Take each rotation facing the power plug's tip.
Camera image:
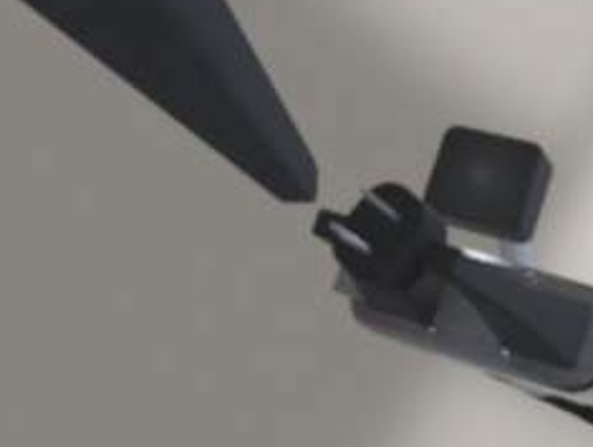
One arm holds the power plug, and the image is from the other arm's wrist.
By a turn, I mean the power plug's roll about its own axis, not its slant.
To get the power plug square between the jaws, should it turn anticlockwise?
Yes
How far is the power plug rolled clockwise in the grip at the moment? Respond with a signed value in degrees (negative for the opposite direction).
23
